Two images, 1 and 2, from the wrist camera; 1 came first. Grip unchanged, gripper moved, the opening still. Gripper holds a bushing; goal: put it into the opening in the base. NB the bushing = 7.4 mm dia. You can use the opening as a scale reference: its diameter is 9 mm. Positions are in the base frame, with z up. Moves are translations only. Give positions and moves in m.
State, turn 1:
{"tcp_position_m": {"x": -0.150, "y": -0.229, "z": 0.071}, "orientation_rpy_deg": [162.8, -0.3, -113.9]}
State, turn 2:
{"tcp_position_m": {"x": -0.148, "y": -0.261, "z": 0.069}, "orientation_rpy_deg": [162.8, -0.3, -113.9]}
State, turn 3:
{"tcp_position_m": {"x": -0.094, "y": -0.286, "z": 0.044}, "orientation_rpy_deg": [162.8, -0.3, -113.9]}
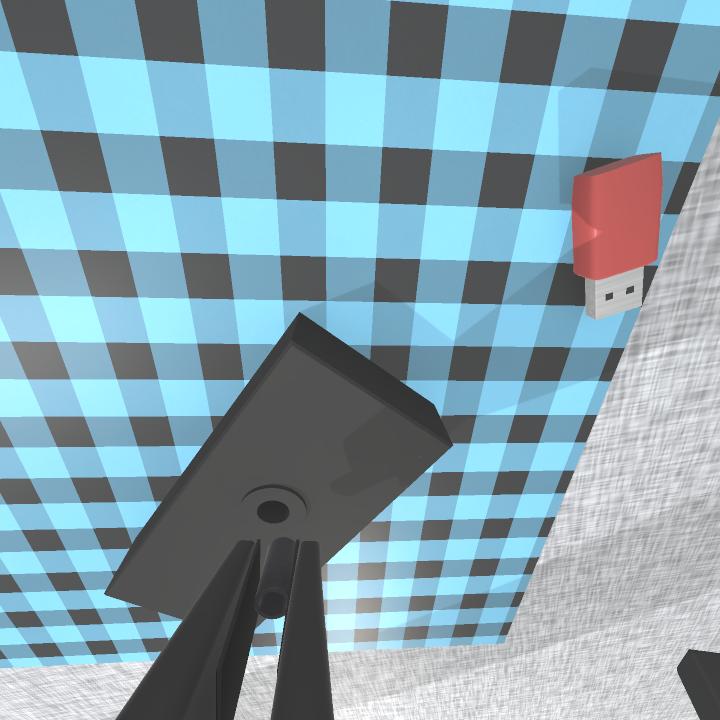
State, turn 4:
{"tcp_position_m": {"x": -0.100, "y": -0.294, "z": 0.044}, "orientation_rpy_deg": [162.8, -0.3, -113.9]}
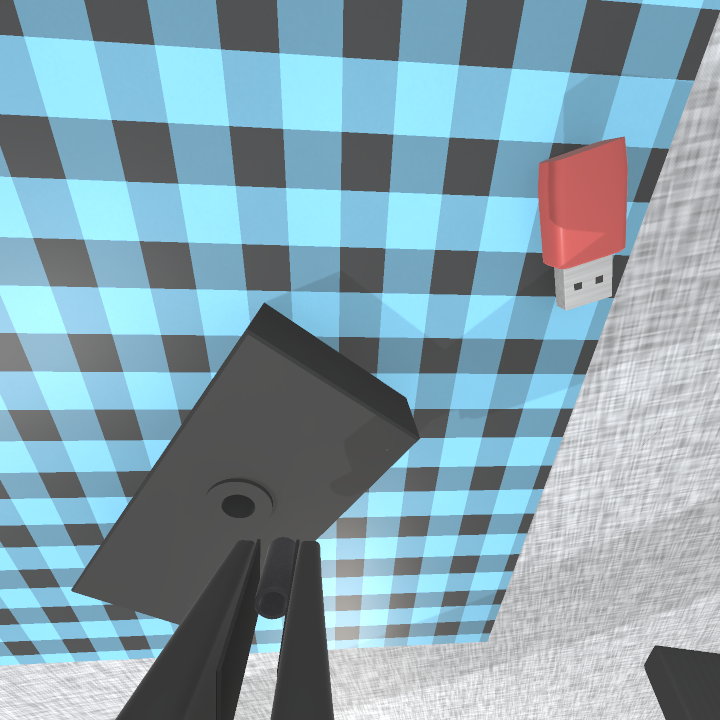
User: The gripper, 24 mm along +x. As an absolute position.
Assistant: {"x": -0.076, "y": -0.294, "z": 0.044}

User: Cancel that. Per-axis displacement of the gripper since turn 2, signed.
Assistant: {"x": 0.048, "y": -0.033, "z": -0.025}

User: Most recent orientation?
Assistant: [162.8, -0.3, -113.9]

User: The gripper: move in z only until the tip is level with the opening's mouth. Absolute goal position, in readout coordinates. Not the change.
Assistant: {"x": -0.100, "y": -0.294, "z": 0.031}
